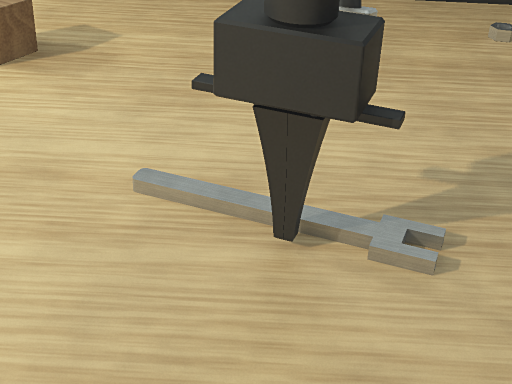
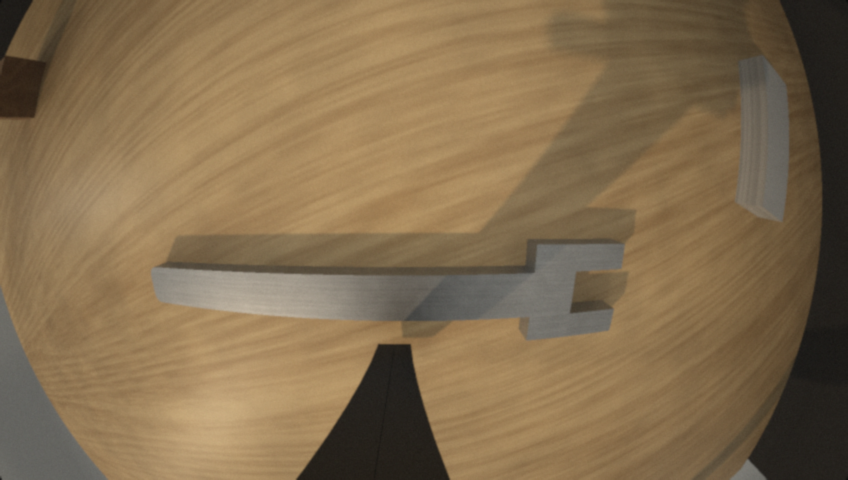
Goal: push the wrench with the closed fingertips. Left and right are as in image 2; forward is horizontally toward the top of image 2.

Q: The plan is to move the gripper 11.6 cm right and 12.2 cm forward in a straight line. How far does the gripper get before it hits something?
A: About 1.8 cm
